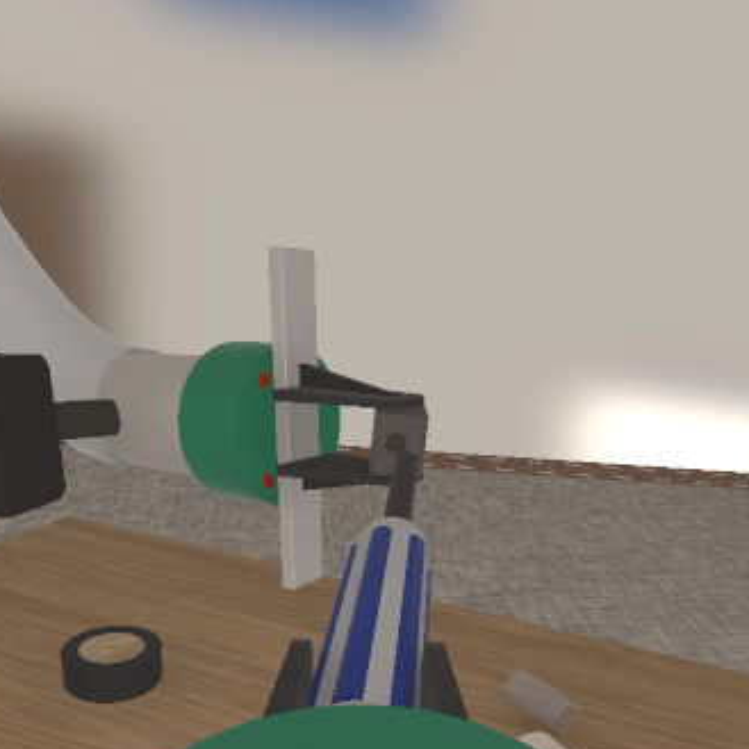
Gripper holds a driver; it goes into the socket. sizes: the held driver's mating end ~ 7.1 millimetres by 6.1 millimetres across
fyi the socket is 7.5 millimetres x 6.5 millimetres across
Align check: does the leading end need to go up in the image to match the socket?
yes
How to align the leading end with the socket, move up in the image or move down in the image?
up
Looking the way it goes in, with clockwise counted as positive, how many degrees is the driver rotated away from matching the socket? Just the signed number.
-10.7
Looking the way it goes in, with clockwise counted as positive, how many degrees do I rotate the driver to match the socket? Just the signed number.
+10.7
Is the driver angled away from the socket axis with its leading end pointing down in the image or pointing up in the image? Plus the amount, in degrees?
up, 3.3°
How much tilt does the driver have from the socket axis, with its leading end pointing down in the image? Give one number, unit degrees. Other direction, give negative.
-3.3
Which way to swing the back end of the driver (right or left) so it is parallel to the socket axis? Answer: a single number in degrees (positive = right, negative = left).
5.1
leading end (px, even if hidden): x=406, y=461
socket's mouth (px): x=396, y=443
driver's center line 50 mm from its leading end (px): x=396, y=524
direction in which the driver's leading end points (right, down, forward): [0.08, -0.43, 0.90]
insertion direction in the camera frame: [-0.01, -0.38, 0.93]
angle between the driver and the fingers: 6.5°
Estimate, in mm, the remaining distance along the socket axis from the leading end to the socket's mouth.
Hard to tell from nearly end-on: about 0 to 18 mm. A look from the side would help.
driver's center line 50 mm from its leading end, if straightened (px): x=414, y=513
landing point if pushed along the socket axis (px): x=406, y=460
